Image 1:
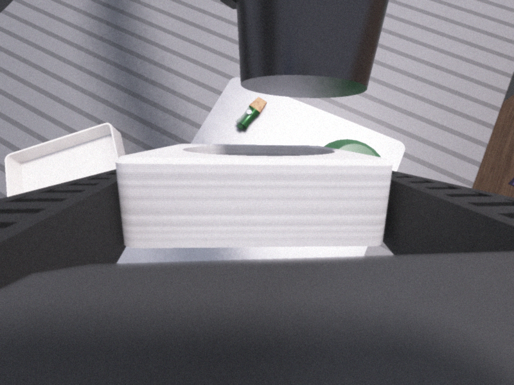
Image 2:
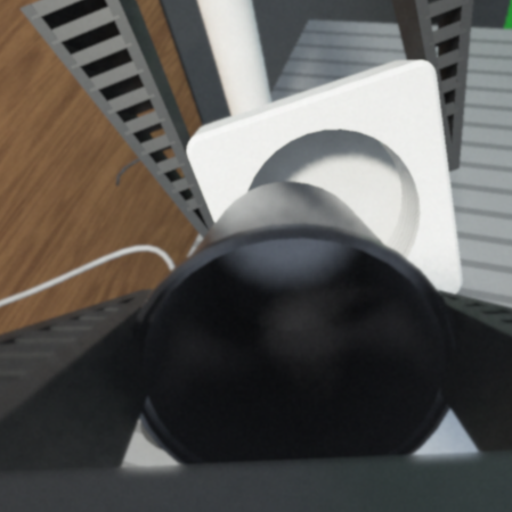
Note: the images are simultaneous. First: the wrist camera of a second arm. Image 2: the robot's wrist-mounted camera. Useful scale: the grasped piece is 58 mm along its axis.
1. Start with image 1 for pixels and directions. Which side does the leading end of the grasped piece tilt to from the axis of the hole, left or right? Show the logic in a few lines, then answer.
Leading end at (301, 89)
20 mm back along its center line: (306, 32)
If it were straight, that would be at (304, 32)
The difference has a component of 2.4 px right
At about 2.7 px/mm, that's 2.4 / 2.7 = 0.9 mm
Its back end leans asin(0.9 / 20) = 3° that way, so its leading end points left
=> left
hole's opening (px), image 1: (258, 149)
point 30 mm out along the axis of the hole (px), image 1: (259, 71)
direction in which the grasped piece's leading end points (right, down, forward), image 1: [-0.06, 0.97, 0.22]
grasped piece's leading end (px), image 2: (289, 263)
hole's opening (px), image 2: (332, 225)
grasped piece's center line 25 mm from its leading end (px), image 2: (291, 303)
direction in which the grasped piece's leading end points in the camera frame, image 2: [-0.05, -0.52, 0.85]
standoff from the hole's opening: 23.6 mm
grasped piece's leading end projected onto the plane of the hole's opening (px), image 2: (284, 237)
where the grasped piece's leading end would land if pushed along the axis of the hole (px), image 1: (298, 149)

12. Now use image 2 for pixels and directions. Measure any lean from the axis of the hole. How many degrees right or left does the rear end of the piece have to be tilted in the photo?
3° right.
